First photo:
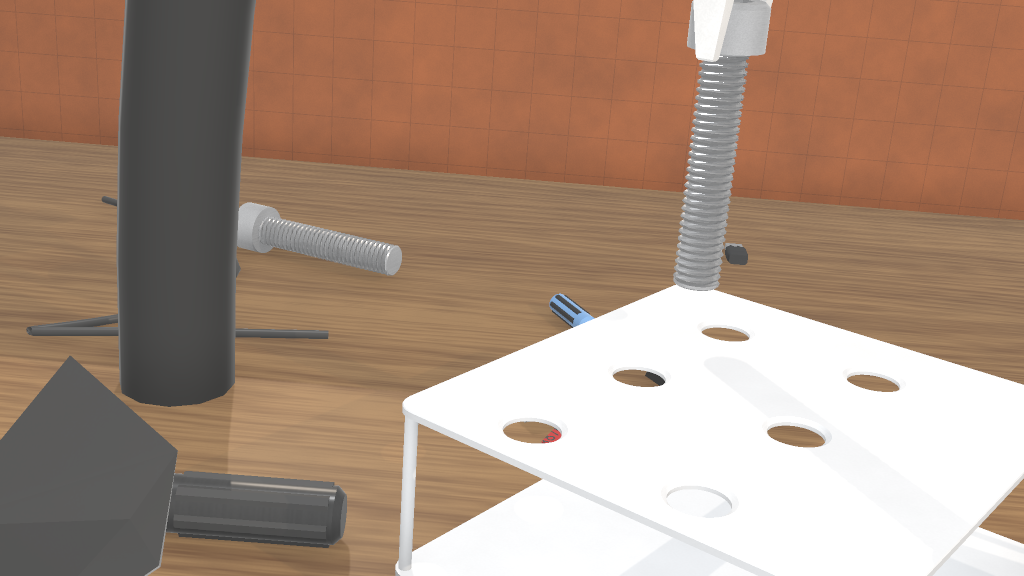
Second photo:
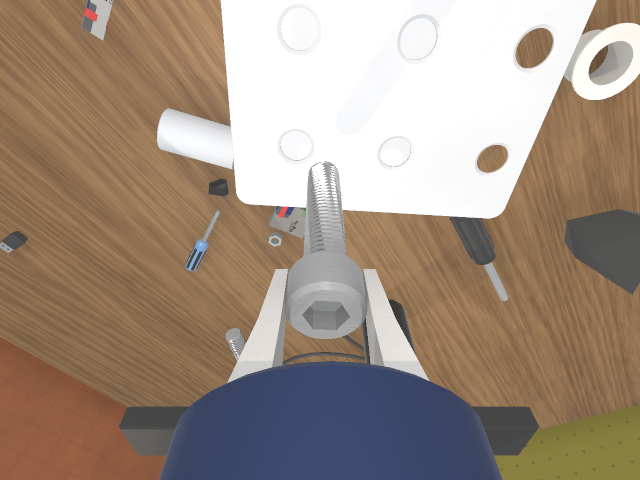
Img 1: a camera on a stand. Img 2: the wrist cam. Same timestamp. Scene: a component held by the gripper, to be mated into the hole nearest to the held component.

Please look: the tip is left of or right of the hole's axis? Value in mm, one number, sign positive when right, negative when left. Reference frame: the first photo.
-15.5

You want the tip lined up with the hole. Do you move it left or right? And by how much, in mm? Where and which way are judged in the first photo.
right, 15.5 mm

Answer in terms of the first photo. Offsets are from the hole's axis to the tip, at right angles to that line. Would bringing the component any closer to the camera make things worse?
Yes
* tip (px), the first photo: [695, 283]
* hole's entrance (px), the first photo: [726, 330]
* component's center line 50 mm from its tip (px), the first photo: [710, 169]
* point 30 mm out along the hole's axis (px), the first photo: [734, 266]
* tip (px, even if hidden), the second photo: [323, 174]
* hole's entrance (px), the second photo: [295, 147]
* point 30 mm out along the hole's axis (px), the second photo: [293, 165]
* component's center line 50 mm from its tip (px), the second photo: [324, 216]
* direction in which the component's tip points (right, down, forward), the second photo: [0.00, -0.59, 0.81]
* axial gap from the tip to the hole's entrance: 24.5 mm
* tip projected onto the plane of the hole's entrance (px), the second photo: [323, 159]
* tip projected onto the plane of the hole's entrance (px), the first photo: [688, 336]

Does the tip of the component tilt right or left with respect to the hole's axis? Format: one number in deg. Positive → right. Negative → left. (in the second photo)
0
